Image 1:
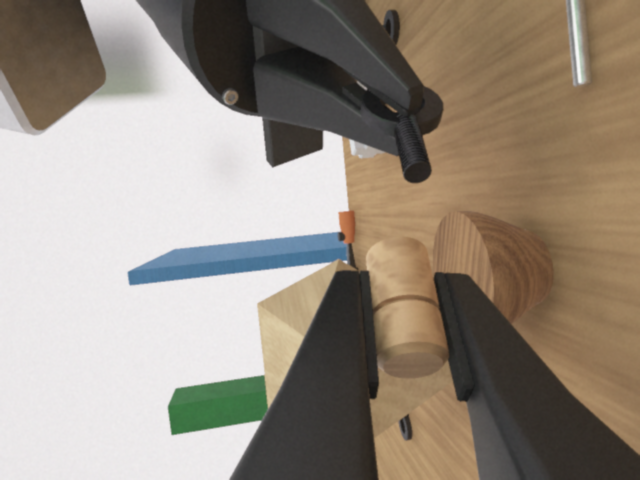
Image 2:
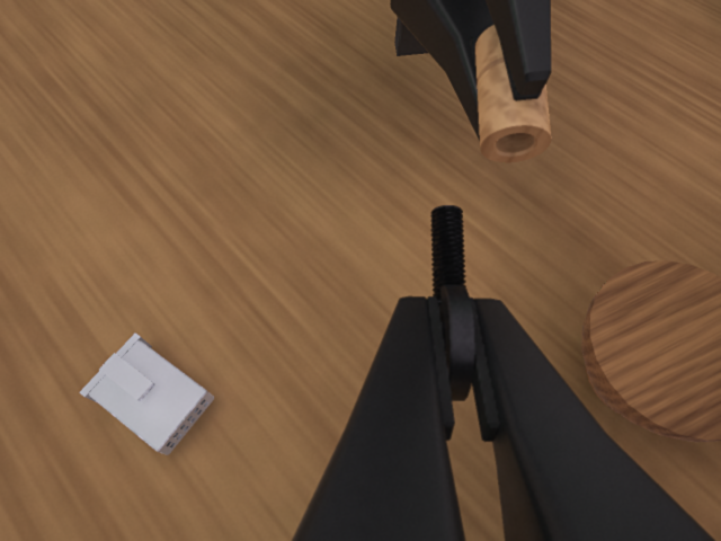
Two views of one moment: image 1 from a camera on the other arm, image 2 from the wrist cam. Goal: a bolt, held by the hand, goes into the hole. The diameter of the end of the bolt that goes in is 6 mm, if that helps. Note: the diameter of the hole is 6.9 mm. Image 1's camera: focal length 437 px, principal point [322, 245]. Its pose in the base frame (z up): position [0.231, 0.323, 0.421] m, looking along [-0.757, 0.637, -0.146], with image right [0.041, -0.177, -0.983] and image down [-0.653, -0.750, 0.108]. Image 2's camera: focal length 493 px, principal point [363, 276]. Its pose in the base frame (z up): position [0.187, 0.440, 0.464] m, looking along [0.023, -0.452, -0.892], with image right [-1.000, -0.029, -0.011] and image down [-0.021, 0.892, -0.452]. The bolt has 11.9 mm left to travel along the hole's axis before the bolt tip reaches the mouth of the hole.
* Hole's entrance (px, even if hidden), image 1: [396, 256]
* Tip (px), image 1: [417, 173]
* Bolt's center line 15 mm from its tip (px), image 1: [407, 130]
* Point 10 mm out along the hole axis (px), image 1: [391, 221]
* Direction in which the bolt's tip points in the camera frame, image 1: [0.01, 0.75, -0.66]
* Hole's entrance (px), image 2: [515, 145]
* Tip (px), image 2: [446, 211]
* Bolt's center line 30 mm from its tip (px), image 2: [452, 375]
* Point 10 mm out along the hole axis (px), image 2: [518, 194]
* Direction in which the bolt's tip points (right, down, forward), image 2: [0.02, -0.95, 0.30]
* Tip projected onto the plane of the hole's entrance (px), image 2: [445, 154]
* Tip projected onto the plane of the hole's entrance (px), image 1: [427, 215]
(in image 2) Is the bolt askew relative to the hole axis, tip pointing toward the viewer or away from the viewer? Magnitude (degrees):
0°
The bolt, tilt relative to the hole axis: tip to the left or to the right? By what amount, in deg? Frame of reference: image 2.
0°
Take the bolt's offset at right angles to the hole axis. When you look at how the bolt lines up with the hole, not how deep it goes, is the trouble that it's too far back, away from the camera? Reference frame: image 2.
Yes
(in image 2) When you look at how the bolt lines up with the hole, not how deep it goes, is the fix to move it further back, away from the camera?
No
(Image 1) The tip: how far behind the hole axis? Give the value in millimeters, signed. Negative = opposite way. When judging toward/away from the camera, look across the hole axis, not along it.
-10.7
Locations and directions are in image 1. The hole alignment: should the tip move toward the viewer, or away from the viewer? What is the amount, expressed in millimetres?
Away, 10.7 mm
